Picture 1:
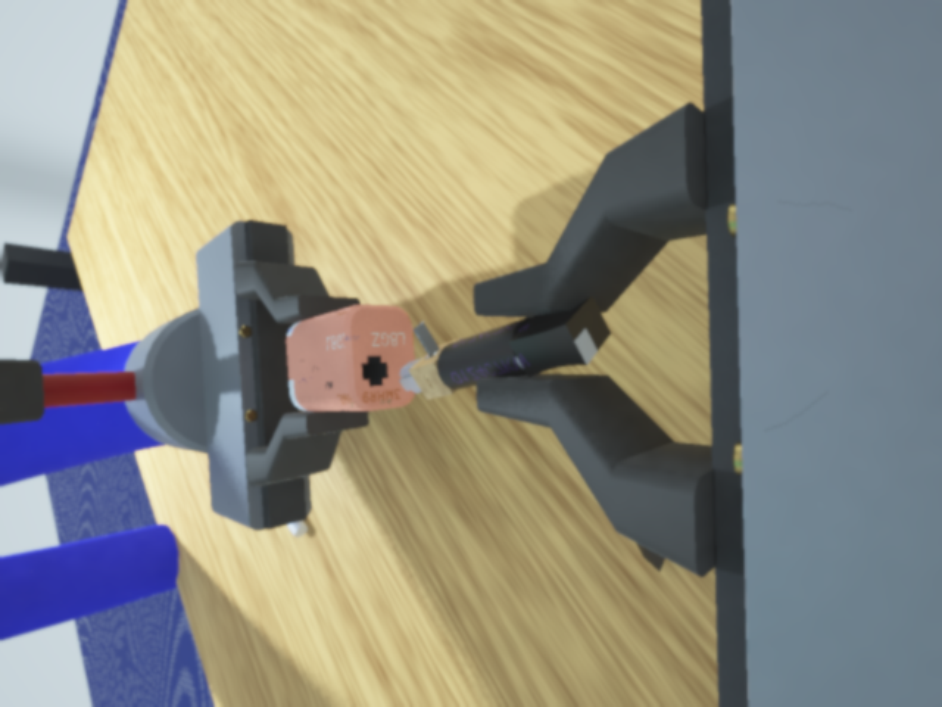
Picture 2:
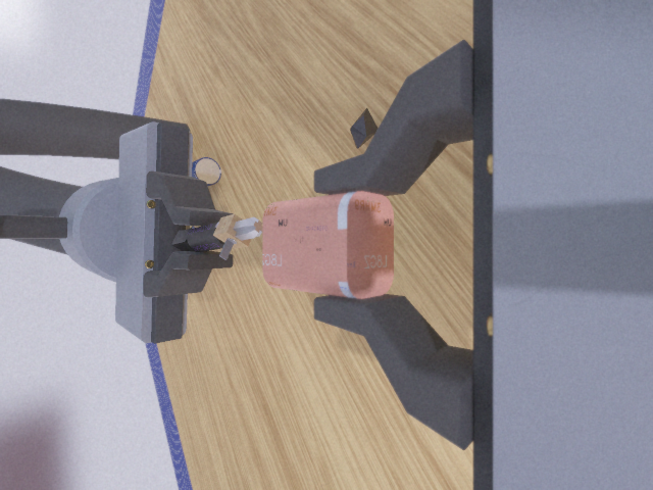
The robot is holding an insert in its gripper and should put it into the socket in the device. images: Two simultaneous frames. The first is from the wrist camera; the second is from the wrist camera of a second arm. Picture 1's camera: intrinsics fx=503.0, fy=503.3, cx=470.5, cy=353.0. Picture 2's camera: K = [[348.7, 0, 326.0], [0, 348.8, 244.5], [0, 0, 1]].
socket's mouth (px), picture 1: x=375, y=370
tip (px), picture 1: x=406, y=379
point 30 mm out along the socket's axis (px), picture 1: x=439, y=363
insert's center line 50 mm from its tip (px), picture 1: x=541, y=342
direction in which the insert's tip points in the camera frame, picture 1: [-0.66, 0.19, 0.72]
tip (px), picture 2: x=258, y=226
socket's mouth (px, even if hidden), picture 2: x=278, y=233
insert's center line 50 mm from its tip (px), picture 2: x=196, y=240
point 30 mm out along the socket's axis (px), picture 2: x=234, y=235
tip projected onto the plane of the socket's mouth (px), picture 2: x=280, y=225
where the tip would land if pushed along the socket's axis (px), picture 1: x=378, y=381
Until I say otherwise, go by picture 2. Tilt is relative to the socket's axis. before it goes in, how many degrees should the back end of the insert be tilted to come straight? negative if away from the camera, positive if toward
-1.7°
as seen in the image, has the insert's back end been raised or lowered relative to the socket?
it's been lowered.
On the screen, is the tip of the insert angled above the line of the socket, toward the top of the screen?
Yes
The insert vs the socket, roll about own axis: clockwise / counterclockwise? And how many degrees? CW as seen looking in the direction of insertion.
counterclockwise, 29.8°
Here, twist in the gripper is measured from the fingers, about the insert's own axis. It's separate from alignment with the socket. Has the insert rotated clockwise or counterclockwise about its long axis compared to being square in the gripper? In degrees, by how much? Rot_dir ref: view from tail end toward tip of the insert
counterclockwise, 30.0°
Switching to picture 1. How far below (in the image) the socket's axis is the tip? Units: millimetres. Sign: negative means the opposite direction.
3.3
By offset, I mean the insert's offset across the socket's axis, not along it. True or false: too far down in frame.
True
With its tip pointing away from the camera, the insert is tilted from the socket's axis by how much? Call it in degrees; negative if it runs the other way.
1.2
